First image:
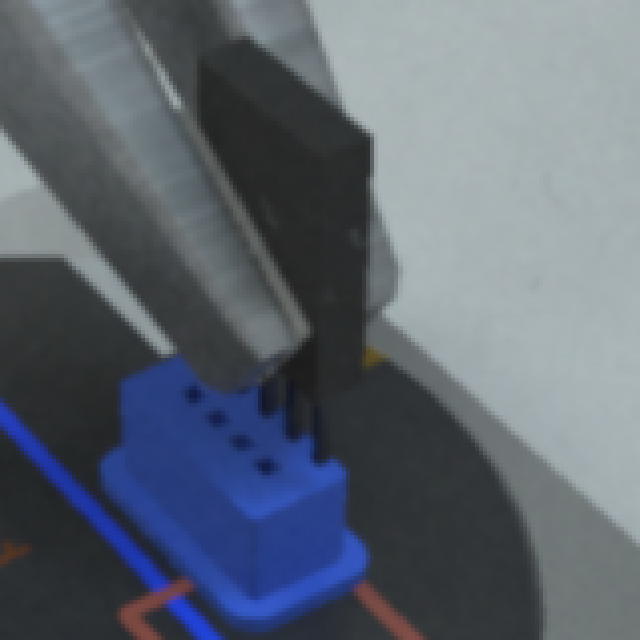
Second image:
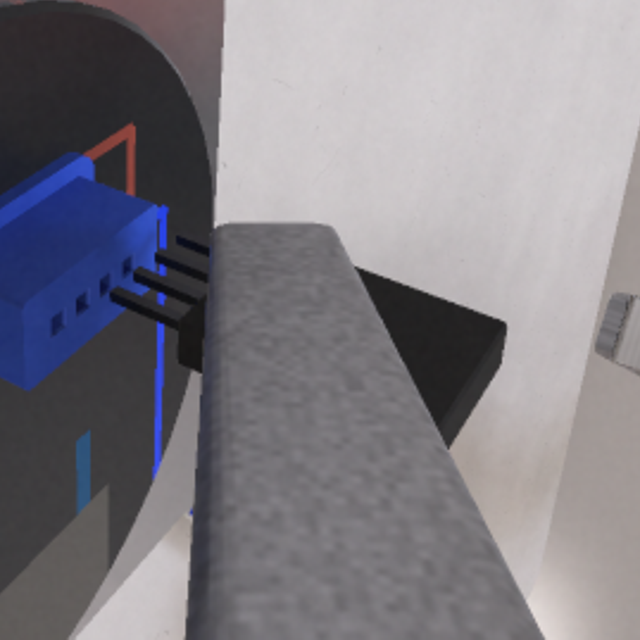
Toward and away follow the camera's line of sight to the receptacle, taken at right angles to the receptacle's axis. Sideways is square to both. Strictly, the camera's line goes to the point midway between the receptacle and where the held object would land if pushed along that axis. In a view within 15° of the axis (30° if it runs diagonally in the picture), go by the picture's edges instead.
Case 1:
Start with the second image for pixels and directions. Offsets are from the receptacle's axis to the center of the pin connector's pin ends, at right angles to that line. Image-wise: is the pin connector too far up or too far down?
Too far up
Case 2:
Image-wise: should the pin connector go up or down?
Down
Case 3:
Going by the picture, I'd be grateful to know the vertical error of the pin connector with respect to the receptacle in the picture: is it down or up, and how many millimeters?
Up, 4.2 mm
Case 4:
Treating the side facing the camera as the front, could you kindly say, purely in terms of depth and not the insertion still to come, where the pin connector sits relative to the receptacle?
Behind it
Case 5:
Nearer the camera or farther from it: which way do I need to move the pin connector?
Nearer the camera.
